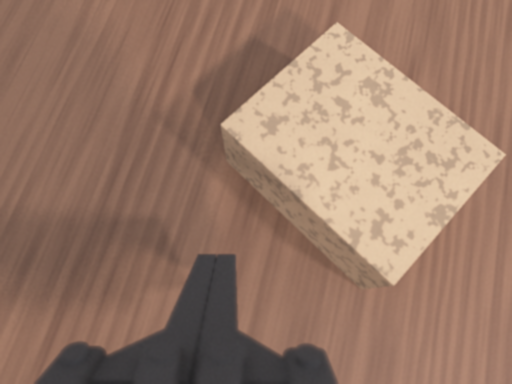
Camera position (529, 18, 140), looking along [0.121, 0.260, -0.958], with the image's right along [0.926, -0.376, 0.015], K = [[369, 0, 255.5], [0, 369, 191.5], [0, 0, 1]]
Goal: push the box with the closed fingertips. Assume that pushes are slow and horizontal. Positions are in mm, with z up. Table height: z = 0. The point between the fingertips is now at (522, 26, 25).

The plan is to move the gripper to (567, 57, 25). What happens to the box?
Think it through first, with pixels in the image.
The push goes from (217, 288) to (309, 148).
In the image, it goes mostly up.
The center of mass is at (349, 158). Projected to the push's height, it's at (356, 148).
The push's line passes left of the center of mass.
Pushing up, left of the center of mass, turns it clockwise.
Answer: It slides, and turns clockwise by about 25° (seen from above).

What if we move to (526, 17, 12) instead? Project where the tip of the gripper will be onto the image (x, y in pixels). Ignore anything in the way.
(242, 309)
